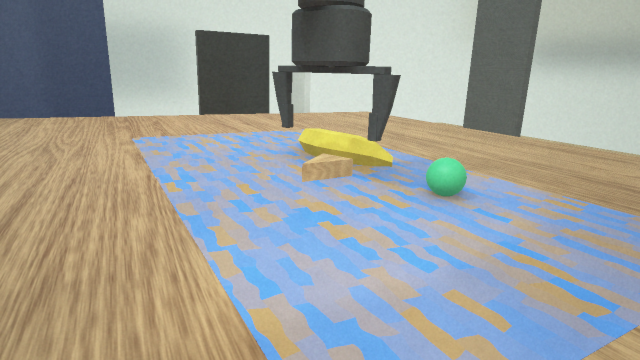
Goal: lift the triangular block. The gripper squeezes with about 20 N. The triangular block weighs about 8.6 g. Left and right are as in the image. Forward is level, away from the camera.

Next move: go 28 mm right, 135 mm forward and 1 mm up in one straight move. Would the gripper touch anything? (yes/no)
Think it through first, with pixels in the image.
Path of the gripper's tip: [327, 133] to [348, 117]
Height above the table: 40 mm to 40 mm
Nothing is in the way.
Answer: no
